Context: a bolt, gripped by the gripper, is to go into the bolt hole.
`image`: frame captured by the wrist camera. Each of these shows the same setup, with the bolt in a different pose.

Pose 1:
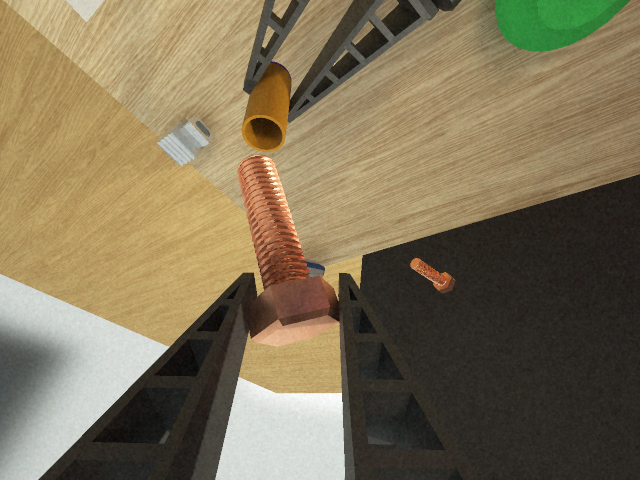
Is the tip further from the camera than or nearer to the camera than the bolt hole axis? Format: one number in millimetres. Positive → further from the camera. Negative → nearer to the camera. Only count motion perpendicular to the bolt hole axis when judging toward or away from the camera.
+1.7

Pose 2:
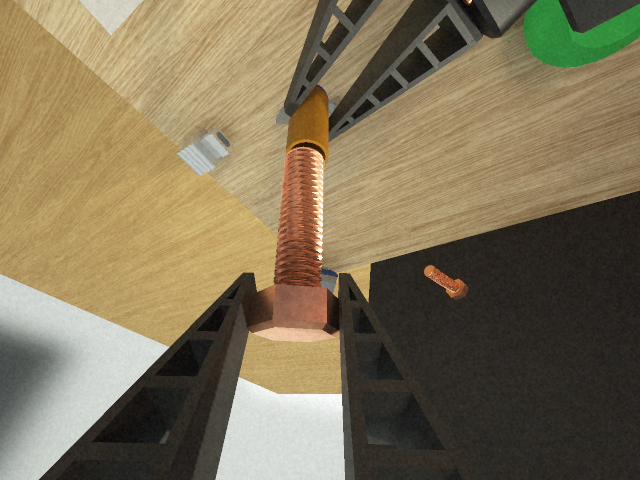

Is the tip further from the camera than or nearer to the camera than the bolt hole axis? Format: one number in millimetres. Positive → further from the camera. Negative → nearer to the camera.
-9.5

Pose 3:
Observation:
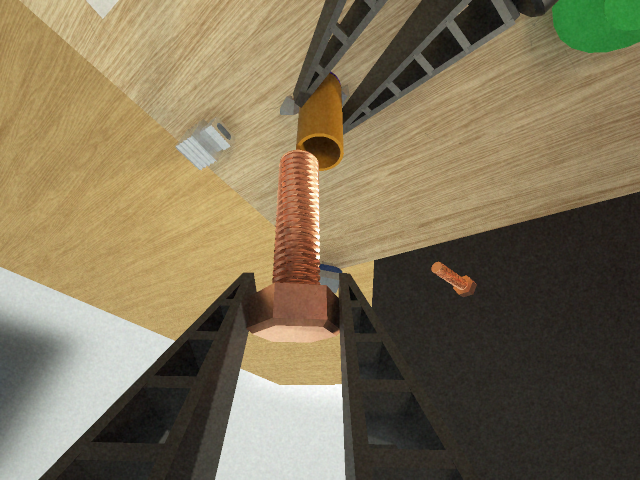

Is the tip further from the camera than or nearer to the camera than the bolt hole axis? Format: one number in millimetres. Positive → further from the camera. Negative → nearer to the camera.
+5.5

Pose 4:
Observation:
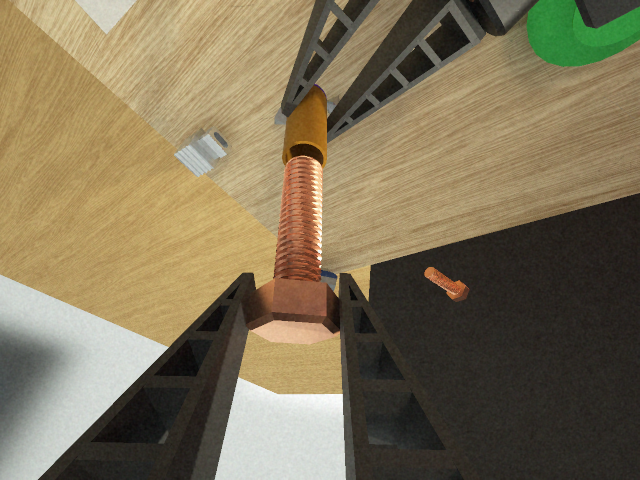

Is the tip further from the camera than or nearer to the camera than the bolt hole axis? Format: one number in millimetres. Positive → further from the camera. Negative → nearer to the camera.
0.0

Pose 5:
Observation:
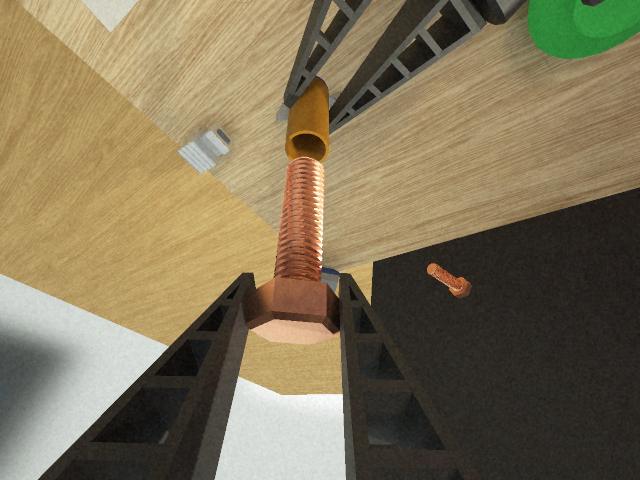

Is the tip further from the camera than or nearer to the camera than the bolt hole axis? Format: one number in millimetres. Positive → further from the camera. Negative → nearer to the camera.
+2.2

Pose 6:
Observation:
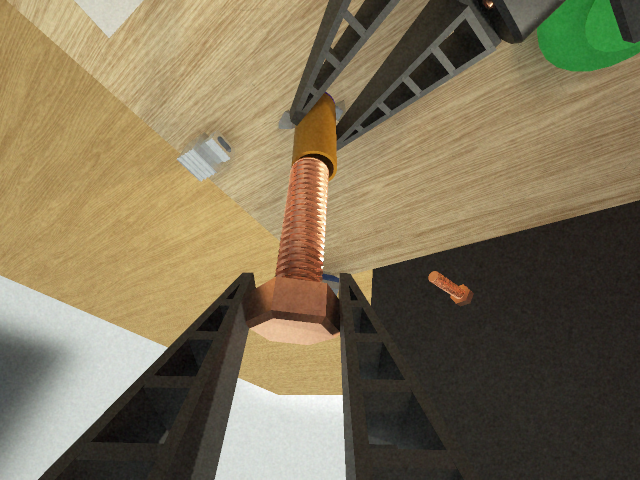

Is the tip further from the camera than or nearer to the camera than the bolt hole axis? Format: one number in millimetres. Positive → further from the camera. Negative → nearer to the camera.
+1.0
